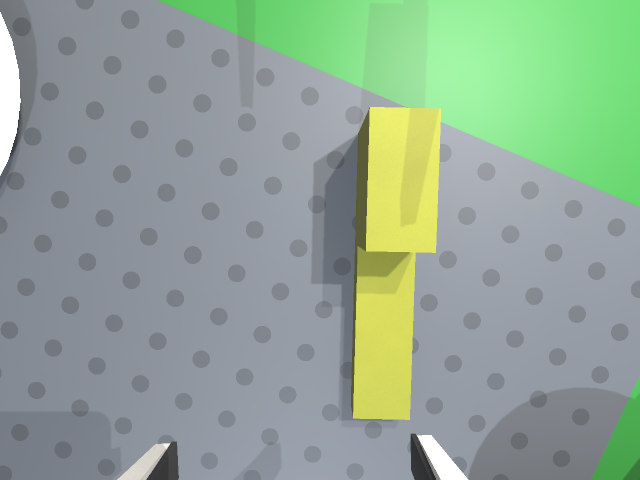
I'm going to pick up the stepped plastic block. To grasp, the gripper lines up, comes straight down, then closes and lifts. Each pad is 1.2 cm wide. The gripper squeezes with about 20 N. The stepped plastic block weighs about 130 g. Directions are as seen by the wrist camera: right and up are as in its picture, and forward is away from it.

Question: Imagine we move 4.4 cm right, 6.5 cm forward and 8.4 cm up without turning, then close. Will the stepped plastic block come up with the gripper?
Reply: Yes.

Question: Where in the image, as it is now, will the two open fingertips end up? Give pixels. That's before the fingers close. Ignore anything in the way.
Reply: (323, 200) and (475, 195)

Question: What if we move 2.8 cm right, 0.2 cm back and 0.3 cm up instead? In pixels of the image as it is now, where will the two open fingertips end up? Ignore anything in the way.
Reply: (270, 451) and (506, 444)

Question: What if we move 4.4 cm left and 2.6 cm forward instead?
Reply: (83, 421) and (275, 415)
